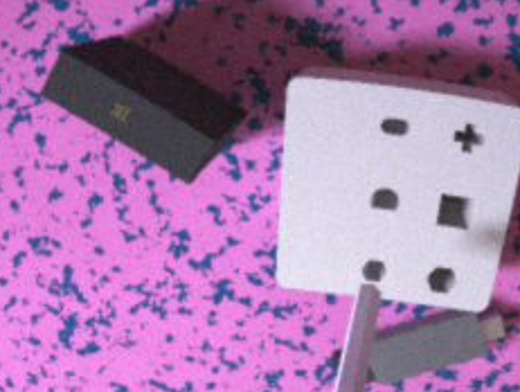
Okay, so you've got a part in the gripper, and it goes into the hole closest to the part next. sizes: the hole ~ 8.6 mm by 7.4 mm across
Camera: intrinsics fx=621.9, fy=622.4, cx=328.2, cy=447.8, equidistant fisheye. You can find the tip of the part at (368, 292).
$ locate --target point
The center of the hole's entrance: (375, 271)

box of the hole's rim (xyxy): [362, 260, 387, 282]
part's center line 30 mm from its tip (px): (354, 364)
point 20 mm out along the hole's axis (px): (374, 299)
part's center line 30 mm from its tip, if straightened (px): (366, 348)
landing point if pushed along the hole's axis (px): (370, 253)
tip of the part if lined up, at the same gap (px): (373, 312)
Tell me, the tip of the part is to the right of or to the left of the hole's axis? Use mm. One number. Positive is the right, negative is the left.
-1.6
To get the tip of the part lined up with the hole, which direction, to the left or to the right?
right
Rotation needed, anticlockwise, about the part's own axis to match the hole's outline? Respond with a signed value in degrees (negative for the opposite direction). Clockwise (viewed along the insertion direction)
-16
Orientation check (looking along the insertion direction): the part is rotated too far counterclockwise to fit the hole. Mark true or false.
True
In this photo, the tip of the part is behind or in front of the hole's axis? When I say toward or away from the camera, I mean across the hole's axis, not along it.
in front
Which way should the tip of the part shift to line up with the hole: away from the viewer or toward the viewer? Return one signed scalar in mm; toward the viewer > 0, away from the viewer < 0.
-6.2
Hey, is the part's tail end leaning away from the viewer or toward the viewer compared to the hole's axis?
away
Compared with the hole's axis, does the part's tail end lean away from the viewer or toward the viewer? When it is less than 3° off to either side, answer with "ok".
away
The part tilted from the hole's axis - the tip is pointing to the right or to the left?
right
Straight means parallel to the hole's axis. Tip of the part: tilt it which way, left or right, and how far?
5° to the left
